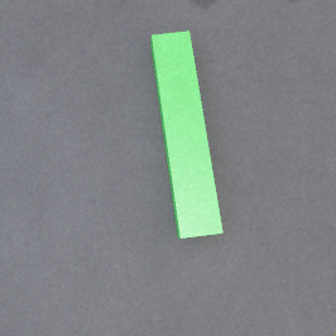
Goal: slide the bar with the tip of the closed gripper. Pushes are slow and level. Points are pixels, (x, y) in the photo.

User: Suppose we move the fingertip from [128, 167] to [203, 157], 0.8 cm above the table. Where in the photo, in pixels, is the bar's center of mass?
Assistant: [183, 130]

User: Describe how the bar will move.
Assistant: It slides, and turns counterclockwise by about 25° (seen from above).
